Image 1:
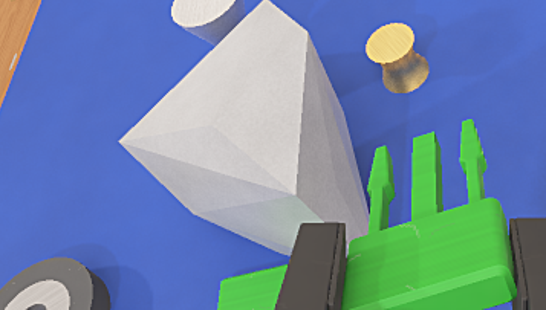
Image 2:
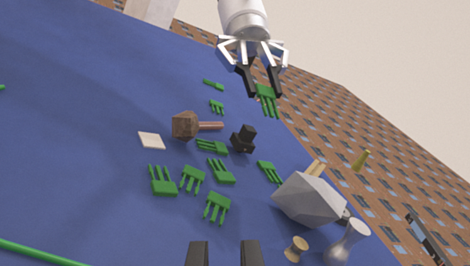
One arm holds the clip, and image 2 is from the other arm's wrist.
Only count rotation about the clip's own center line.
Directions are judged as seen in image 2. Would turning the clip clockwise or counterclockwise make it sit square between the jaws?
counterclockwise
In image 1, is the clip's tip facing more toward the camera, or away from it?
away
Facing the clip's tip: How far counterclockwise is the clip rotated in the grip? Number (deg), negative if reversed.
-18
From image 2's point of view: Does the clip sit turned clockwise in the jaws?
yes
